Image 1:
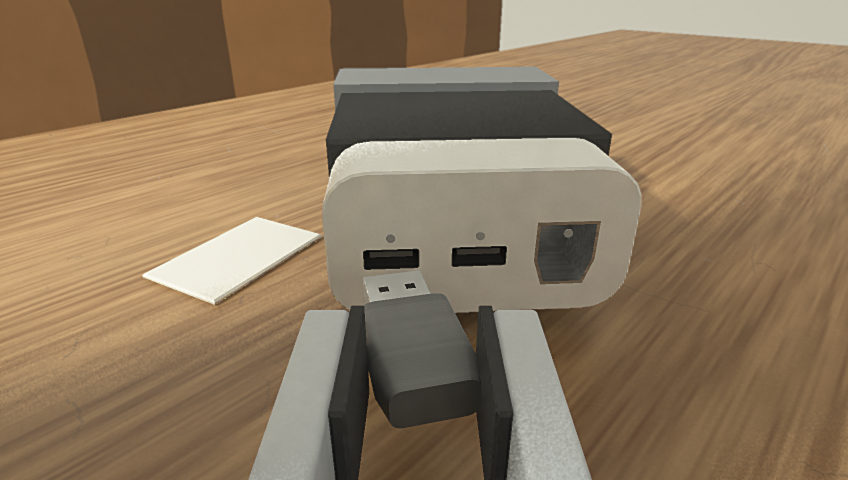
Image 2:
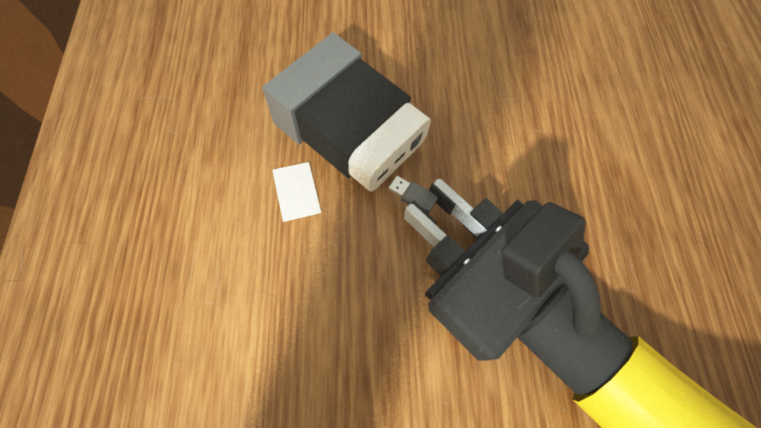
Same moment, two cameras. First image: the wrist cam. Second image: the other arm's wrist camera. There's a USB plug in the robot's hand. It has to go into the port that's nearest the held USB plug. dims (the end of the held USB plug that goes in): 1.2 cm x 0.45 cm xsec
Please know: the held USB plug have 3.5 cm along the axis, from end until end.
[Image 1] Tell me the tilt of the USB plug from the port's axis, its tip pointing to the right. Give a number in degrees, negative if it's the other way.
-9.9
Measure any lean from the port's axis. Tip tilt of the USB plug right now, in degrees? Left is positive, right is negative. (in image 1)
+9.9°
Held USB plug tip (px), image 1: (392, 282)
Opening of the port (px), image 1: (391, 259)
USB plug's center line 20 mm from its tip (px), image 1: (413, 341)
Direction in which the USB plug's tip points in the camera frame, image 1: [-0.24, -0.45, 0.86]
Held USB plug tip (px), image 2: (392, 182)
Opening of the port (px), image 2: (382, 174)
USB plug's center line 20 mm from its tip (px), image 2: (415, 195)
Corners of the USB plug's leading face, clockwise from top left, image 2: (396, 175), (396, 178), (388, 189), (388, 187)
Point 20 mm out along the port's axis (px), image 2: (402, 190)
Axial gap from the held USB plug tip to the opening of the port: 9.9 mm
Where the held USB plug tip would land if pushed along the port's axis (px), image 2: (382, 174)
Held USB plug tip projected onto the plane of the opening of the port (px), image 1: (391, 258)
